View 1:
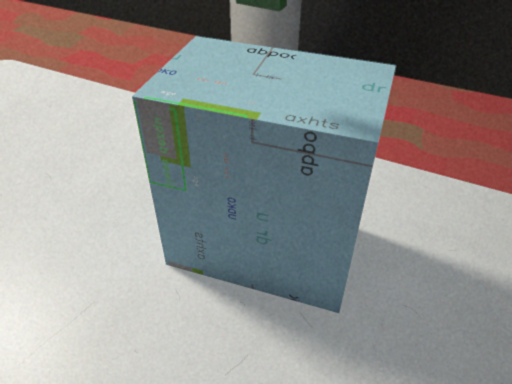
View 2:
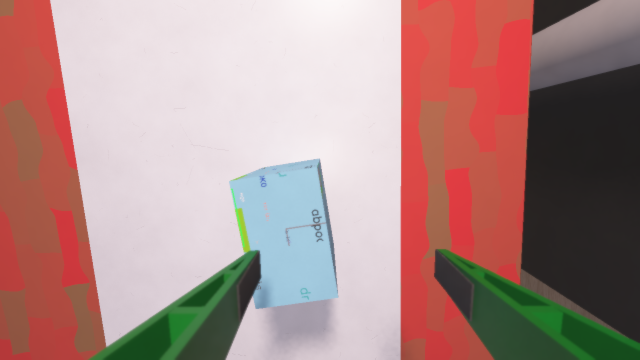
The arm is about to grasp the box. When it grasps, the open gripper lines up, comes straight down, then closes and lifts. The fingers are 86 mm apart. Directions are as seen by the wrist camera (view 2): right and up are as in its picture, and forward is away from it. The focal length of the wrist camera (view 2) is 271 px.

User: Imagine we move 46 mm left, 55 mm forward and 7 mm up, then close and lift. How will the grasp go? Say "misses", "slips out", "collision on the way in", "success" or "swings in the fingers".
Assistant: success

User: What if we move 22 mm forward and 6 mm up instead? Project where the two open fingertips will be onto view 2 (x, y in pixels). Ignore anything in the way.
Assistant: [269, 241] and [418, 240]

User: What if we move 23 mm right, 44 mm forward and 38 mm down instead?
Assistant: [310, 301] and [441, 300]

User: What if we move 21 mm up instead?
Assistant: [260, 222] and [434, 220]

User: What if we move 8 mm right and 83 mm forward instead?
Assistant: [293, 232] and [400, 231]

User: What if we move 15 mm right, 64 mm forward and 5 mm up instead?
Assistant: [300, 230] and [417, 229]

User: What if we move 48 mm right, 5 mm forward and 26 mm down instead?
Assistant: [355, 310] and [523, 310]
